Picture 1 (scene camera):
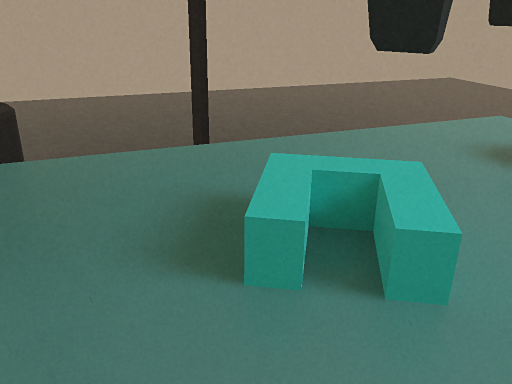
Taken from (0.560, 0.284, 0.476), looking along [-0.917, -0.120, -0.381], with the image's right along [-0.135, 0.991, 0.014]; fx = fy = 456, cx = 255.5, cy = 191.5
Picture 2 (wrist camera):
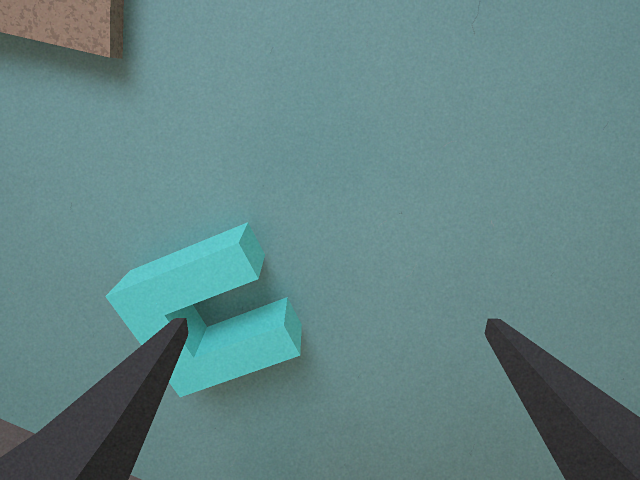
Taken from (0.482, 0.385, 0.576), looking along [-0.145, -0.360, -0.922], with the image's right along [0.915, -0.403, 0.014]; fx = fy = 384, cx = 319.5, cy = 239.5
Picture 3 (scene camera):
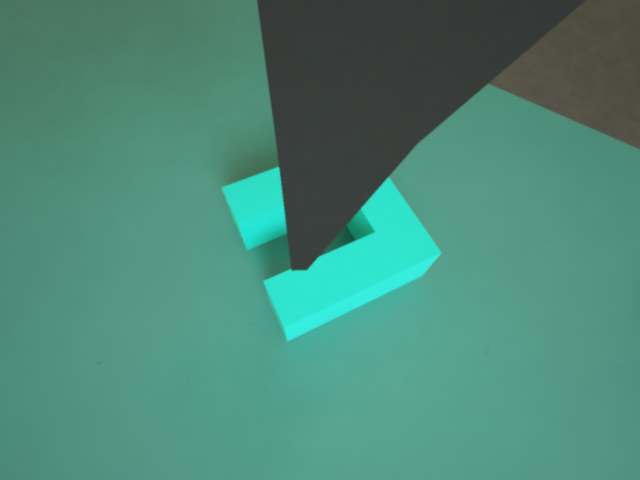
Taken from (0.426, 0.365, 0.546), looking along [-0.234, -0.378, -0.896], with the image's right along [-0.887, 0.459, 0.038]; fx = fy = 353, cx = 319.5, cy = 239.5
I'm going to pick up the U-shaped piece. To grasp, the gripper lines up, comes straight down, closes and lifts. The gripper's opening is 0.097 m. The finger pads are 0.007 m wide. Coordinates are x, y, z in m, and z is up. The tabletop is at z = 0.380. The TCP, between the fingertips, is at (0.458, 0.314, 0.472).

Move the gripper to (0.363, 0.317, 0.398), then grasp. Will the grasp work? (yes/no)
yes

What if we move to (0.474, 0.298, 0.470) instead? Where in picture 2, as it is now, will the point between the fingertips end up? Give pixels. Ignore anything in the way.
(397, 344)

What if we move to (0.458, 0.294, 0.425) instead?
(349, 298)

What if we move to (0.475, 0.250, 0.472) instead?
(443, 439)

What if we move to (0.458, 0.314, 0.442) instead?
(333, 281)
